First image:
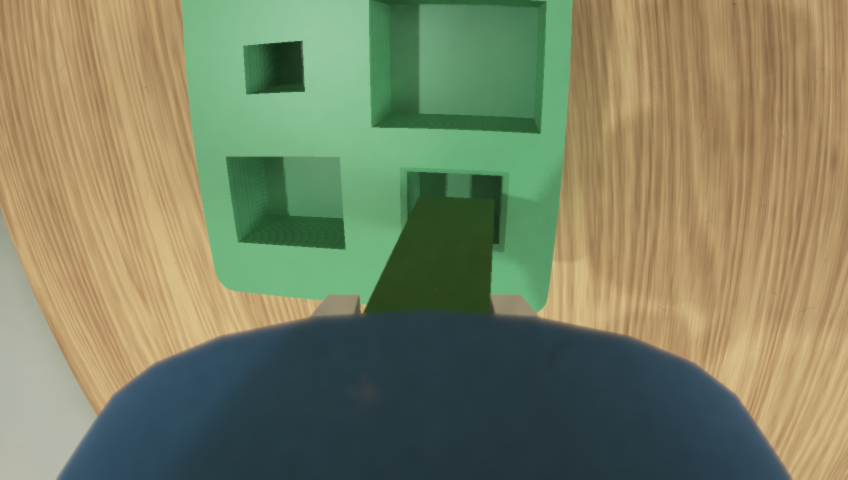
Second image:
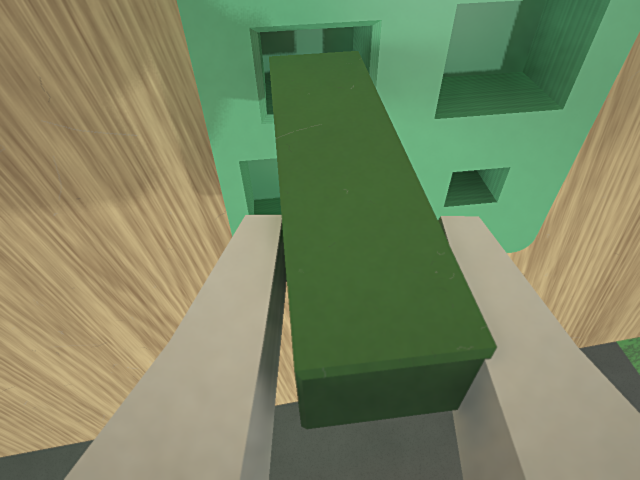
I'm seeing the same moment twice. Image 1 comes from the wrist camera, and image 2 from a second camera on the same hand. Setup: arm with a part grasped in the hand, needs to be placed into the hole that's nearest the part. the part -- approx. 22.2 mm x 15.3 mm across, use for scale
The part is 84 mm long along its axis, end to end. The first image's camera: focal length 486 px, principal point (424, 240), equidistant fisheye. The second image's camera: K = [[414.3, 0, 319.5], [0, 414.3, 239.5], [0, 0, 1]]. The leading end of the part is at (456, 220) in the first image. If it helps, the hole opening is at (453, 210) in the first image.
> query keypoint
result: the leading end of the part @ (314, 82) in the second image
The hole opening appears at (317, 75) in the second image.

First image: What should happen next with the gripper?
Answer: It's lined up and straight, so push it straight in.

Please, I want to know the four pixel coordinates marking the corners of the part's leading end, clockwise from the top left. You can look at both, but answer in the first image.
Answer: (422, 197), (491, 200), (489, 243), (422, 239)

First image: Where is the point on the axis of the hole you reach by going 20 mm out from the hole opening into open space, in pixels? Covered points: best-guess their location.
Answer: (446, 235)

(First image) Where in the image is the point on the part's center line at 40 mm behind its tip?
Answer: (441, 285)

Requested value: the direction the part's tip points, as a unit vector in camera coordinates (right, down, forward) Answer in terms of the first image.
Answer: [0.14, -0.40, 0.90]

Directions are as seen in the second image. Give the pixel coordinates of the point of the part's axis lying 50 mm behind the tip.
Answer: (345, 207)

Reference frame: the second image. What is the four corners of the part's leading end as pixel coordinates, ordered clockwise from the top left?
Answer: (271, 58), (354, 52), (352, 104), (276, 109)

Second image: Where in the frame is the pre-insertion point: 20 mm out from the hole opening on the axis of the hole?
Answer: (326, 111)

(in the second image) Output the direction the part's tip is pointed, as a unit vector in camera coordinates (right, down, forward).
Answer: [-0.12, -0.71, 0.70]

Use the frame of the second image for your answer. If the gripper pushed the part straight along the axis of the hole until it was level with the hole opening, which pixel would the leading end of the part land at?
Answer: (311, 72)

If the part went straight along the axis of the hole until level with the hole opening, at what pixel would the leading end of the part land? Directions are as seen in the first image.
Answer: (457, 213)
